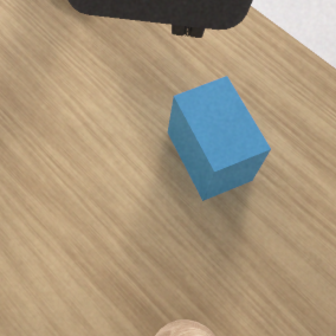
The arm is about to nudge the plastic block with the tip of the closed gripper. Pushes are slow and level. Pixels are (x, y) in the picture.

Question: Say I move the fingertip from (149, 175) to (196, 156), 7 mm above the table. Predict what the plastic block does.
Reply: It slides along with almost no turn.
